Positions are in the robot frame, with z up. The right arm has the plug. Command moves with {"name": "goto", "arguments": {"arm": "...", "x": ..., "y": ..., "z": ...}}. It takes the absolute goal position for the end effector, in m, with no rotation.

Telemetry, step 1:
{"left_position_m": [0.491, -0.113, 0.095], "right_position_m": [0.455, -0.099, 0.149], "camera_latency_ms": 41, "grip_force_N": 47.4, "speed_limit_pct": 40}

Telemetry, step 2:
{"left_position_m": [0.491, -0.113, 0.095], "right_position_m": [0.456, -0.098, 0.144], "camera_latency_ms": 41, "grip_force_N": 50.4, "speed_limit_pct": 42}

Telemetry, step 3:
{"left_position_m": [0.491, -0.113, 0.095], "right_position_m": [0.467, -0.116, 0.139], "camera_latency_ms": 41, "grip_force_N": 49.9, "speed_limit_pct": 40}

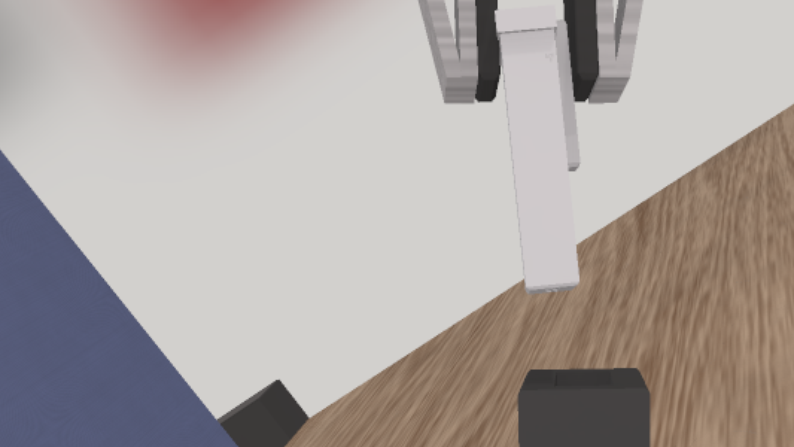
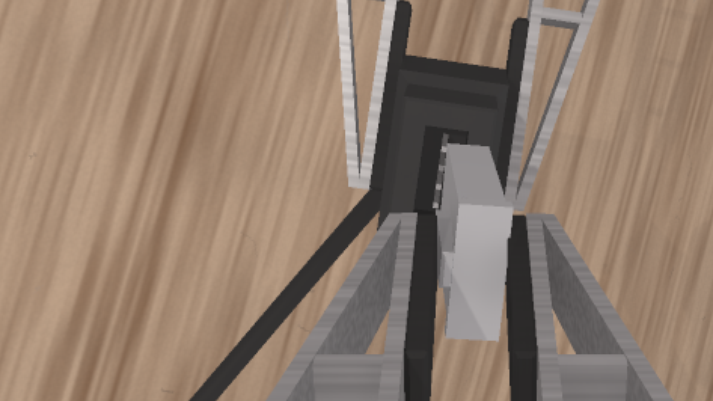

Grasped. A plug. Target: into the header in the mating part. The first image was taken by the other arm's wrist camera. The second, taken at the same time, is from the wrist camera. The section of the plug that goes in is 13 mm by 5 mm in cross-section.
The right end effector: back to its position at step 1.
{"name": "goto", "arguments": {"arm": "right", "x": 0.455, "y": -0.099, "z": 0.149}}
